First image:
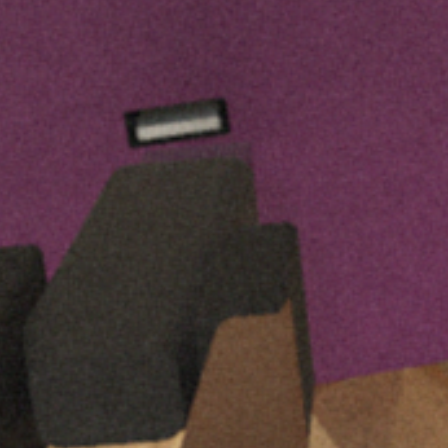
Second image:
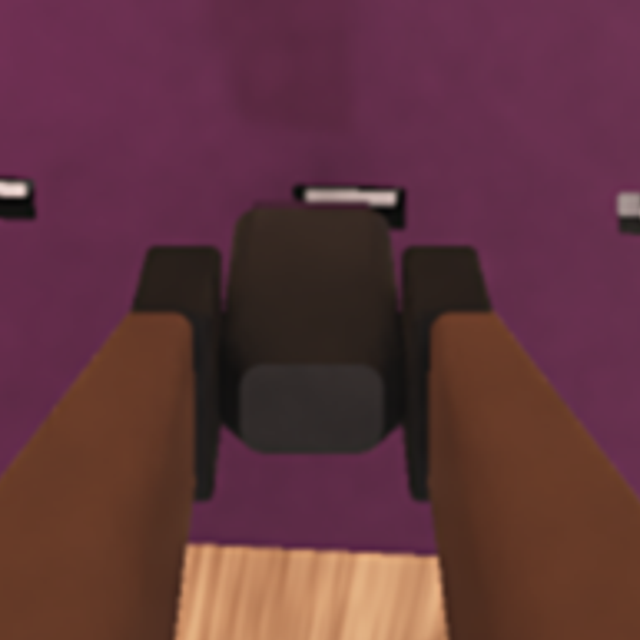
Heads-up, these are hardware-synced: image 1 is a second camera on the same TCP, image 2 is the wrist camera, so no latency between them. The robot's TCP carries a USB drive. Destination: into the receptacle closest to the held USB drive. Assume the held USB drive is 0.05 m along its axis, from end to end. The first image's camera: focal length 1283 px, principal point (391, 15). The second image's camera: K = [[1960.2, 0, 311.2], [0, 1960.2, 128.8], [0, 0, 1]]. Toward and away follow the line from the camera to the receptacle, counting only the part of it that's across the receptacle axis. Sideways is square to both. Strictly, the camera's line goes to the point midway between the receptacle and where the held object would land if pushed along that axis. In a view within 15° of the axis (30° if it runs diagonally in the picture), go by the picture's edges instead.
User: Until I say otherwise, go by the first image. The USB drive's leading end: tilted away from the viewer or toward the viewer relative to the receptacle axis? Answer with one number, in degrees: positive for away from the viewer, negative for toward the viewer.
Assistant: -1
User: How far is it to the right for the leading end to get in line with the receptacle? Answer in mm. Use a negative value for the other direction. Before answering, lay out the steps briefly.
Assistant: Leading end at (200, 164), receptacle at (177, 123)
Gap along the axis ≈ 11.0 mm
Pushed straight in, it lands at (200, 133)
Its miss has a component of 22.6 px to the right
Scale that way ≈ 8.44 px/mm
Offset = 22.6 / 8.44 = 2.7 mm
So: -2.7
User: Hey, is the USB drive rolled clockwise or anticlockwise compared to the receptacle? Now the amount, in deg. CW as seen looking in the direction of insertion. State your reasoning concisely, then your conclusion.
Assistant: Across its leading end, its midline runs from (147, 168) to (254, 159)
Matched to the receptacle, that would run from (147, 169) to (254, 158)
So it's rolled about 1° clockwise
So: clockwise, 1°
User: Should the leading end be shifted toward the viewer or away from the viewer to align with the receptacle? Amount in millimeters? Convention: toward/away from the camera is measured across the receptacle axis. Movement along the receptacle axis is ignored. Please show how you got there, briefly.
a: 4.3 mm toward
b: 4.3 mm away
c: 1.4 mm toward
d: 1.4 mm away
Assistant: The first image: leading end at (200, 164), receptacle at (177, 123)
The second image: leading end at (311, 220), receptacle at (349, 207)
Let g be the gap along the axis, d the offset away from the first image's camera, and s the offset to the right in the first image
s ≈ 2.7 mm
In the first image it looks 4.5 mm out along the axis: 0.3 g + 0.95 d - 0.03 s = 4.5
In the second image it looks 2.8 mm out along the axis: 0.31 g - 0.92 d + 0.25 s = 2.8
Solving: g = 10.9 mm, d = 1.4 mm
So: c
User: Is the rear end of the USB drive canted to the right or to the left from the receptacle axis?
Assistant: left
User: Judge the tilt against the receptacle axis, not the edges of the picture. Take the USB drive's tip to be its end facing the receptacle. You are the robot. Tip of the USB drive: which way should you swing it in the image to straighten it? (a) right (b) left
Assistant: b
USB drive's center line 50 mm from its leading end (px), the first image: (107, 399)
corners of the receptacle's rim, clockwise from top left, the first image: (122, 111), (226, 96), (231, 134), (128, 149)
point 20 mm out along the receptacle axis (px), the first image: (175, 180)
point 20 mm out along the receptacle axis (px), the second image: (323, 265)
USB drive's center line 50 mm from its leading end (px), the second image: (311, 408)
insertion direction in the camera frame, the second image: [0.15, -0.25, 0.96]
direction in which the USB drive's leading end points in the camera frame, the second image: [0.00, -0.25, 0.97]
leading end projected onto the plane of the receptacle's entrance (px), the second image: (326, 191)
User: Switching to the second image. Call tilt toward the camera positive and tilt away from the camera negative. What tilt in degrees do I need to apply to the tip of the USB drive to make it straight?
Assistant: +4°
